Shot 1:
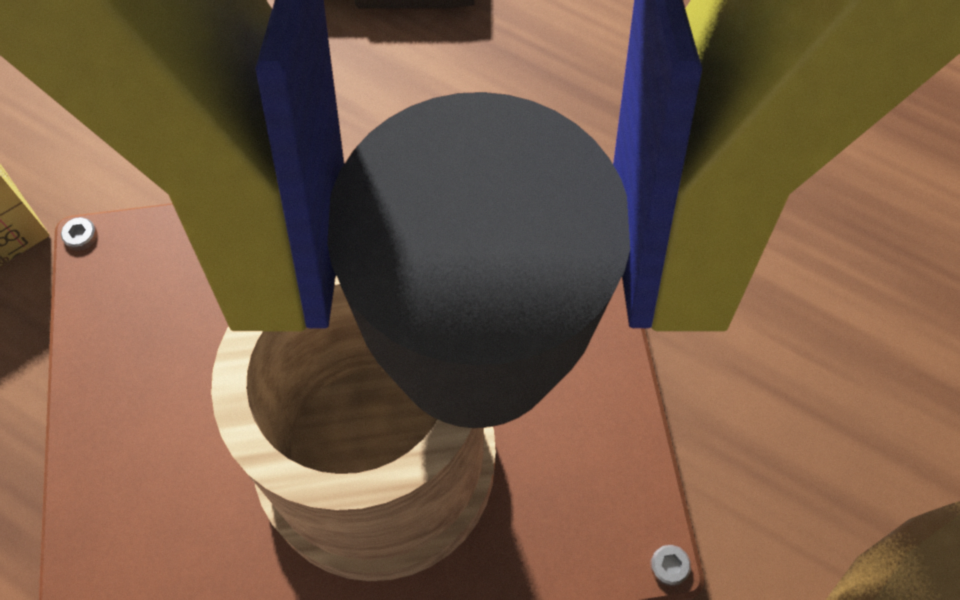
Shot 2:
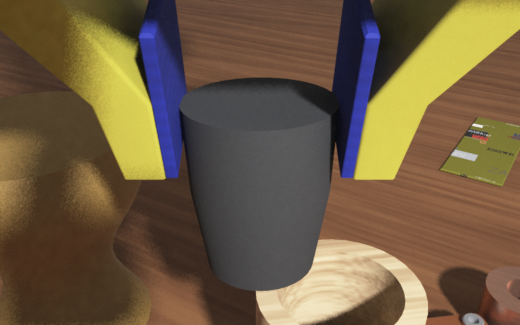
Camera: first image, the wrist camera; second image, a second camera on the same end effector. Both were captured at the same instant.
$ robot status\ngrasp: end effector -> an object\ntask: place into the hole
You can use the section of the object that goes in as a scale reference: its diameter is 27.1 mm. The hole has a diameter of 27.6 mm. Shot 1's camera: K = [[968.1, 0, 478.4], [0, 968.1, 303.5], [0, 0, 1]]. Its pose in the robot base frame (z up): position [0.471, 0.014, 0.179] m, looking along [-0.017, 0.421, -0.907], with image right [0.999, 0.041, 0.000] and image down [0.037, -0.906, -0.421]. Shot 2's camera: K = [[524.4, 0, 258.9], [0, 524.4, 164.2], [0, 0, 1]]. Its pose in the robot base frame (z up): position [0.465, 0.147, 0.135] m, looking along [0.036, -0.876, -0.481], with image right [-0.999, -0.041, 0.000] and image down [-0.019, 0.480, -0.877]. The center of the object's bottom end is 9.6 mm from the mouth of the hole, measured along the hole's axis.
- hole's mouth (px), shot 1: (348, 374)
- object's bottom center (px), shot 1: (476, 344)
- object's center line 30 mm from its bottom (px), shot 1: (478, 240)
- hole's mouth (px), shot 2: (340, 290)
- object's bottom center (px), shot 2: (260, 256)
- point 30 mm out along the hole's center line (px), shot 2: (352, 170)
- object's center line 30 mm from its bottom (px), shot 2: (259, 122)
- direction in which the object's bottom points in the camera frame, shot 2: [0.01, 0.90, 0.44]
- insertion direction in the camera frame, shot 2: [0.00, 0.88, 0.48]
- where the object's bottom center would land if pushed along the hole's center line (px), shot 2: (260, 291)
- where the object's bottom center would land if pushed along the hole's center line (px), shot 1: (476, 371)
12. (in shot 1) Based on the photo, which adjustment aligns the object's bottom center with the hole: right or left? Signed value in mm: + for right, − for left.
-17.1
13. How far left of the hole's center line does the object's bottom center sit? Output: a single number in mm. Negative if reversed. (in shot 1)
-17.1
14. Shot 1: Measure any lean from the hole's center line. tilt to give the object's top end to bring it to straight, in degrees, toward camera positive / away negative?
-3°
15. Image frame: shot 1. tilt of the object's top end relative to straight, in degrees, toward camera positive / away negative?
+3°
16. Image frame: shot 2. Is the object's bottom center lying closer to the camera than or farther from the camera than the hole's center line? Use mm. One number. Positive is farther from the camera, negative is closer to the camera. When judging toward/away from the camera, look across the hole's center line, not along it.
-2.1
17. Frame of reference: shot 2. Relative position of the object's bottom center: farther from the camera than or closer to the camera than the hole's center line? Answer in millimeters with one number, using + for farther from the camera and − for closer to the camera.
-2.1
